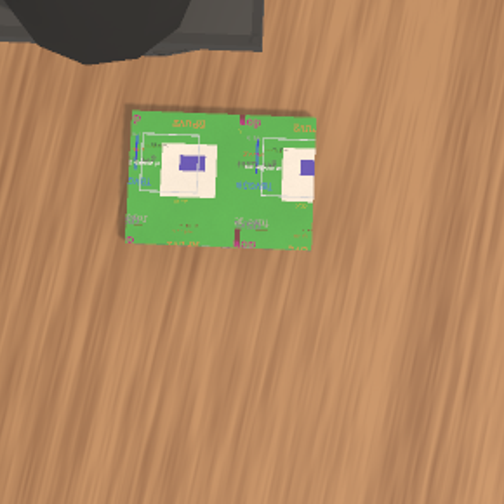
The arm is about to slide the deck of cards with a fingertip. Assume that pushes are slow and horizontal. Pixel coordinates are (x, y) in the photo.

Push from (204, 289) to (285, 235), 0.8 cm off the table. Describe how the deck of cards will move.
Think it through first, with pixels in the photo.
In the photo, it goes mostly right.
The center of mass is at (222, 180).
The push's line passes below the center of mass.
Pushing right, below the center of mass, turns it counterclockwise.
Answer: It slides, and turns counterclockwise by about 15° (seen from above).
